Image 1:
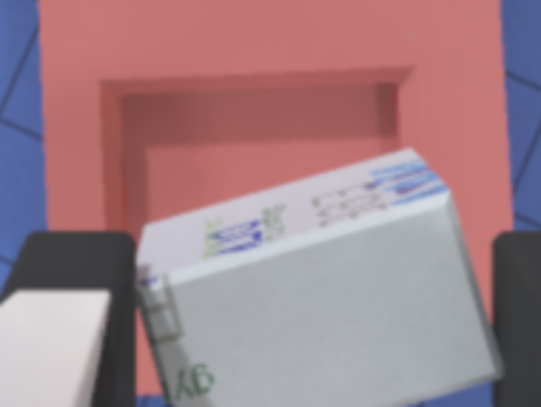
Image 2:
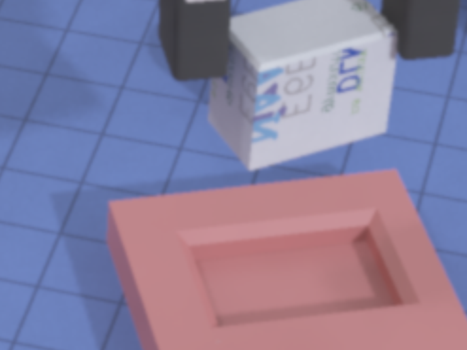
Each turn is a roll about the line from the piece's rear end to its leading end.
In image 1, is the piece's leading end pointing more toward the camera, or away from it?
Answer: away
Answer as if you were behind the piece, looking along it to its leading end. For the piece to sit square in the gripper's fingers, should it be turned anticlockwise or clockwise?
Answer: clockwise
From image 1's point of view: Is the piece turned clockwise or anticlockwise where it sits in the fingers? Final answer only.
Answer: anticlockwise
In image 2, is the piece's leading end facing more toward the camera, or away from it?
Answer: away
